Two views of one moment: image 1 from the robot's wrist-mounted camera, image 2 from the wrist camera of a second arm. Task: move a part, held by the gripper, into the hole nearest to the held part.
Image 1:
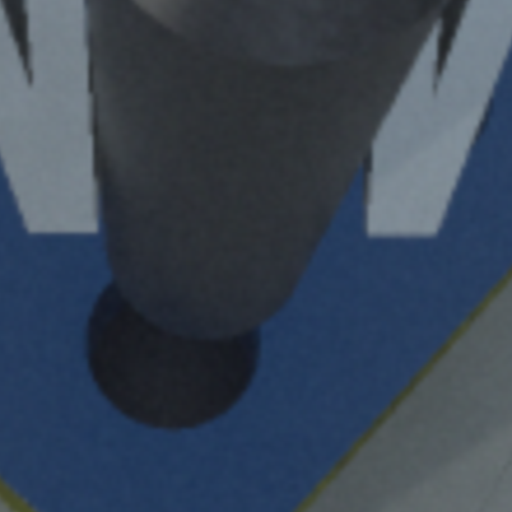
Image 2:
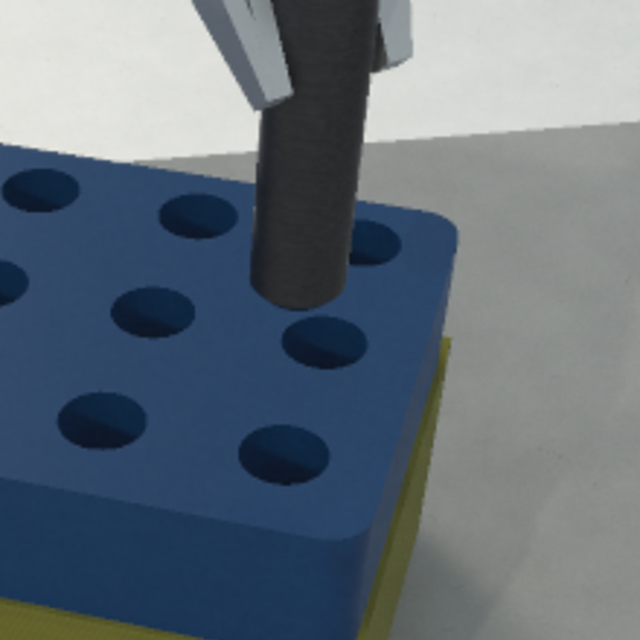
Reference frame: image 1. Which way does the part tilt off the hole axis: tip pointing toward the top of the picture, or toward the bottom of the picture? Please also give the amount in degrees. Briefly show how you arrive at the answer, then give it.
Tip at (206, 242)
50 mm back along its center line: (242, 72)
If it were straight, that would be at (241, 59)
The difference has a component of 12.8 px toward the bottom of the picture
At about 18.69 px/mm, that's 12.8 / 18.69 = 0.7 mm
Its rear end leans asin(0.7 / 50) = 1° that way, so its tip points toward the top of the picture
So: 1° up

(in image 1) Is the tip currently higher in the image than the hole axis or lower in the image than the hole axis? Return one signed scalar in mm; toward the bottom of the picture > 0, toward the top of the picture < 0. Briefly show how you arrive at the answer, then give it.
Tip at (206, 242), hole at (173, 341)
Gap along the axis ≈ 29.8 mm
Pushed straight in, it lands at (194, 304)
Its miss has a component of 37.0 px toward the top of the picture
Scale that way ≈ 11.0 px/mm
Offset = 37.0 / 11.0 = 3.4 mm
So: -3.4

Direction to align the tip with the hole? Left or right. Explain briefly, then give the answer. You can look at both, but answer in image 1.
Tip at (206, 242), hole at (173, 341)
Gap along the axis ≈ 29.8 mm
Pushed straight in, it lands at (194, 304)
Its miss has a component of 20.6 px right
Scale that way ≈ 11.08 px/mm
Offset = 20.6 / 11.08 = 1.9 mm
So: Left
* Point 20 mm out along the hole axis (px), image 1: (178, 306)
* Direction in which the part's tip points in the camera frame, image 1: [-0.05, 0.23, 0.97]
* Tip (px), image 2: (296, 289)
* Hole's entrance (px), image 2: (283, 454)
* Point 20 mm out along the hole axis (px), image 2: (292, 356)
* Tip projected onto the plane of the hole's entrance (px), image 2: (283, 439)
